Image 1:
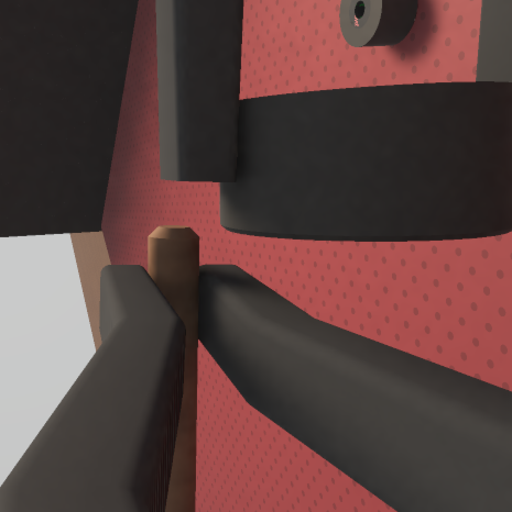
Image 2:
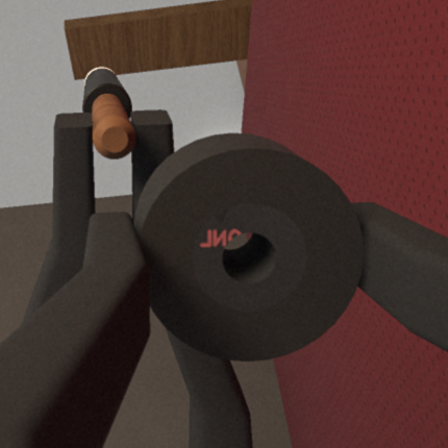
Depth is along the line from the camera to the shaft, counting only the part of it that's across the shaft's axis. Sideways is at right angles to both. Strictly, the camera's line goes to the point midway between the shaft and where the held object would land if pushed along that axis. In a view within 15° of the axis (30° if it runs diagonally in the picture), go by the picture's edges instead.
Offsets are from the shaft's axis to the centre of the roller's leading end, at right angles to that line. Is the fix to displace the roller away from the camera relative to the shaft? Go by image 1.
Yes

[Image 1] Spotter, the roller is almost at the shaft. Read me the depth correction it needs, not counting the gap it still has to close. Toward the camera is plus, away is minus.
-10 mm

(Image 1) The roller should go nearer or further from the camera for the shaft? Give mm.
Further, 10 mm.

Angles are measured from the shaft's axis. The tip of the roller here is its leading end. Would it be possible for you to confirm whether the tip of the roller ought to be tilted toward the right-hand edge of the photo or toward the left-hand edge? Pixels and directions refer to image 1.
It ought to be tilted toward the left-hand edge.

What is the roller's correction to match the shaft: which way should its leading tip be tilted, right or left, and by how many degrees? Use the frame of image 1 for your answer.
Left, 2 degrees

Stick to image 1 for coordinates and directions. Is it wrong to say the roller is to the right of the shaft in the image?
No
